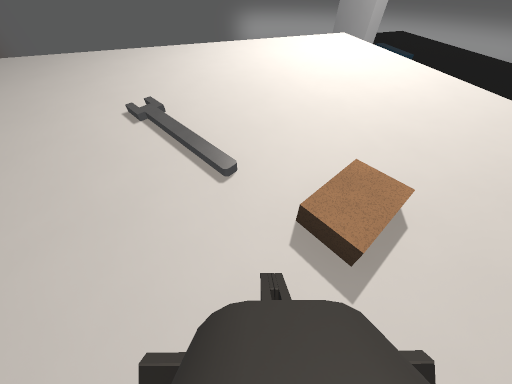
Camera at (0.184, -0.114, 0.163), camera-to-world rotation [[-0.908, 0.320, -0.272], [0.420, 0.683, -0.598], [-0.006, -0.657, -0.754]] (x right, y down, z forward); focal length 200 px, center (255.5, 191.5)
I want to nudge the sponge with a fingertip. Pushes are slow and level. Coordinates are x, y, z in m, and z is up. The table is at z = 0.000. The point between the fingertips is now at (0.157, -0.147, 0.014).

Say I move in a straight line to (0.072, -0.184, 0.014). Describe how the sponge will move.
It slides, and turns clockwise by about 15° (seen from above).
